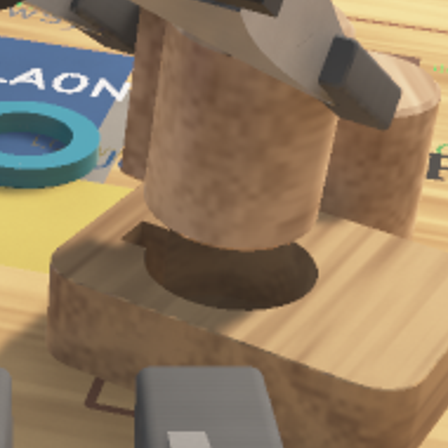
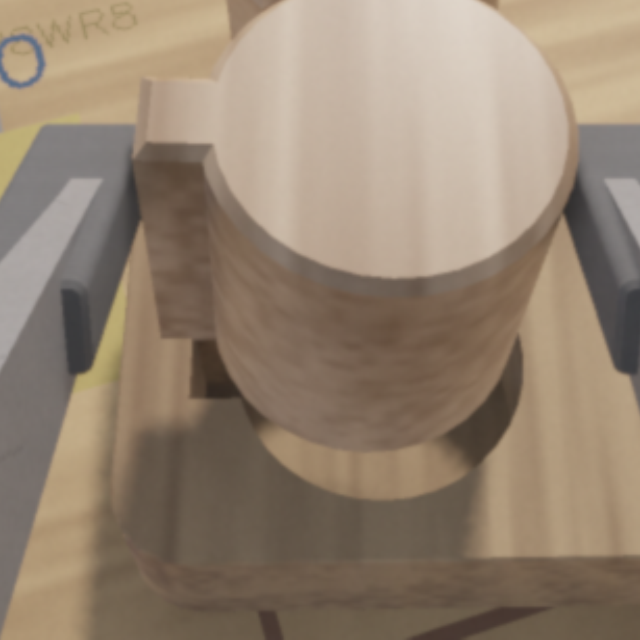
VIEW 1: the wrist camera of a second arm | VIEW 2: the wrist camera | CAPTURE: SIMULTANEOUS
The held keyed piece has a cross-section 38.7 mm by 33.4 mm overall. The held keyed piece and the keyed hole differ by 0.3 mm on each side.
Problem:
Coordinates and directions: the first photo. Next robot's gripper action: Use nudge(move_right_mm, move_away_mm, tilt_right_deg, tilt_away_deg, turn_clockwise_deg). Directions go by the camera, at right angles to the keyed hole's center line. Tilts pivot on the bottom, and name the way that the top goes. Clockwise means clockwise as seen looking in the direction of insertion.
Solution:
nudge(1.6, -1.3, -2, 2, -1)
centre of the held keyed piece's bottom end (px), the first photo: (229, 206)
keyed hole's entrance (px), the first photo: (230, 263)
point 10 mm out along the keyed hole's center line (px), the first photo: (236, 218)
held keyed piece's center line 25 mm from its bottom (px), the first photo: (249, 88)
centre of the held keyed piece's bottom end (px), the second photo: (363, 311)
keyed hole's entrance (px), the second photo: (380, 359)
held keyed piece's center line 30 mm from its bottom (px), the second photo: (382, 173)
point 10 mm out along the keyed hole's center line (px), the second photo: (381, 322)
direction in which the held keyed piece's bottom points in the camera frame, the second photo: [-0.05, 0.54, 0.84]
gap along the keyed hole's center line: 12 mm
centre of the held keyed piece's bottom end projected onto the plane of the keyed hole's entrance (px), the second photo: (363, 355)
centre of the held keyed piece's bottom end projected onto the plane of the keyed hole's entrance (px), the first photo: (222, 259)
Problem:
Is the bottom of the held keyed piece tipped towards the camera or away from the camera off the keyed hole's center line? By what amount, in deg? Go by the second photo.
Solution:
away, 1 deg
